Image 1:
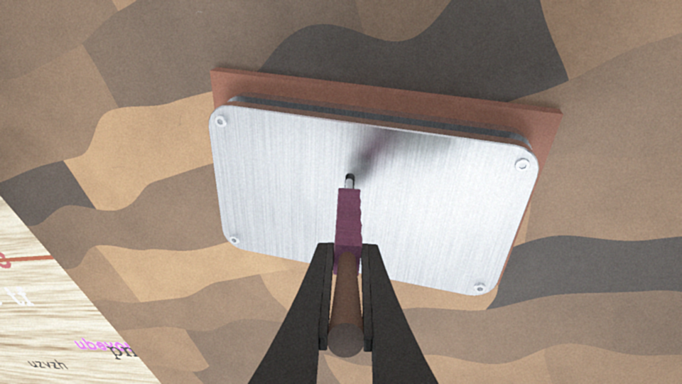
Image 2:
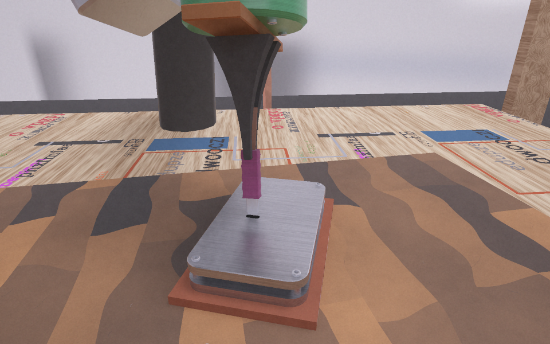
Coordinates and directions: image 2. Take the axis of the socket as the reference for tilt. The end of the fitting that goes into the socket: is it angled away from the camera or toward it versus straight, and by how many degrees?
Toward the camera, 12°
